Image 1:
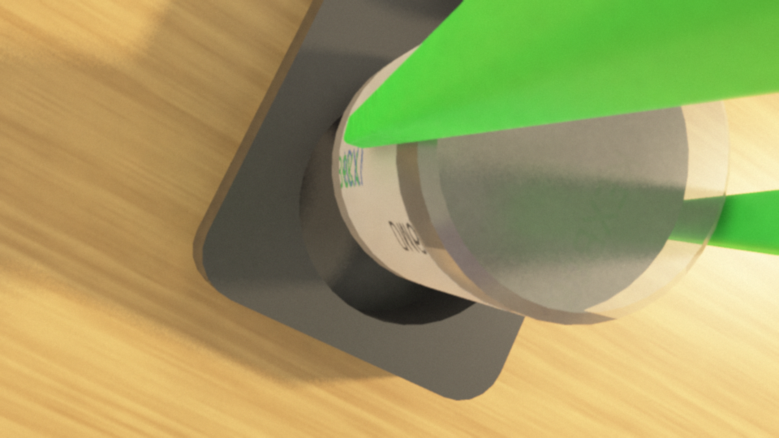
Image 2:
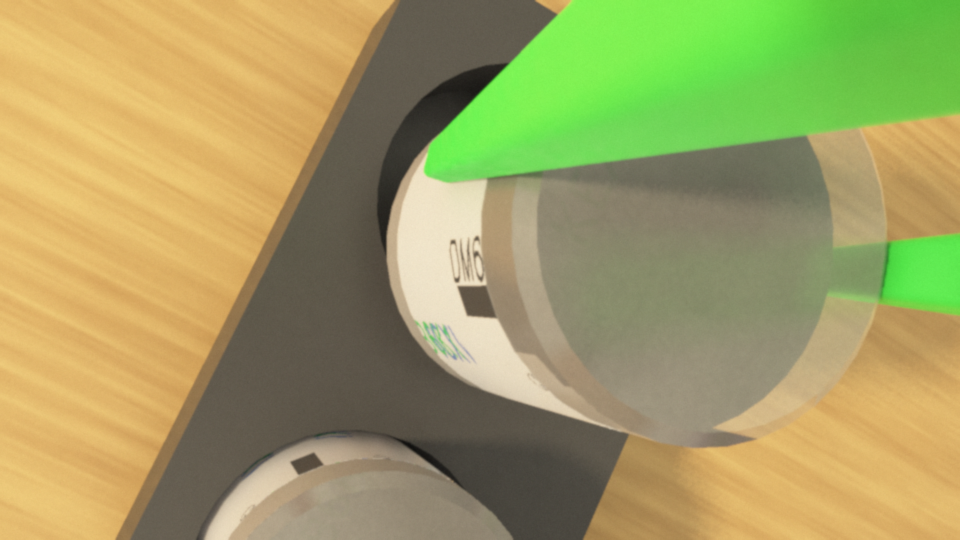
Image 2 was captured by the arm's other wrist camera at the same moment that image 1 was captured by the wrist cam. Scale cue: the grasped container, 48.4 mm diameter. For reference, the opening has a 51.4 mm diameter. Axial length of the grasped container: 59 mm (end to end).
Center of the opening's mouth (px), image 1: (415, 207)
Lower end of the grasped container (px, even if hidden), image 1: (444, 168)
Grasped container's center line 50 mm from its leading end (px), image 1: (558, 154)
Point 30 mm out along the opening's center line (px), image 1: (468, 205)
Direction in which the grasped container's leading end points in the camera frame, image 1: [-0.27, -0.02, 0.96]
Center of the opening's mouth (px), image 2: (519, 207)
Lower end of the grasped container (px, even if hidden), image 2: (525, 250)
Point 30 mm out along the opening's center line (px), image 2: (586, 195)
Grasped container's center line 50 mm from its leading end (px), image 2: (679, 235)
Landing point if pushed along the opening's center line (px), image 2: (504, 251)
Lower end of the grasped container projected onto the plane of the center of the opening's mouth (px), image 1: (426, 171)

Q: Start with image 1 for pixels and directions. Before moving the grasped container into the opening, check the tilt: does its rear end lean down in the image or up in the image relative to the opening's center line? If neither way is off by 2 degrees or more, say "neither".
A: neither

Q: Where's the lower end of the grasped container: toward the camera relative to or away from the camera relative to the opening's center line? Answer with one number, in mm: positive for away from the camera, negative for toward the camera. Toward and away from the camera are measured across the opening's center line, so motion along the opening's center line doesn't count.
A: +3.5

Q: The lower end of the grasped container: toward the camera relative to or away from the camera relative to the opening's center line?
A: Away

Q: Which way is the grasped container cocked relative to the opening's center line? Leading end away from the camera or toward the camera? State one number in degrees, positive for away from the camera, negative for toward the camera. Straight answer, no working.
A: +2

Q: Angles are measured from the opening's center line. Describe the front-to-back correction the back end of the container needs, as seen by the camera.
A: Leaning away from the camera

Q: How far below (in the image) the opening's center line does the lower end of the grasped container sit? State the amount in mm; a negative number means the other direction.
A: -7.6

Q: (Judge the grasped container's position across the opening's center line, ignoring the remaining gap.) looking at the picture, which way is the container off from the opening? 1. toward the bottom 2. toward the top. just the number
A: 2
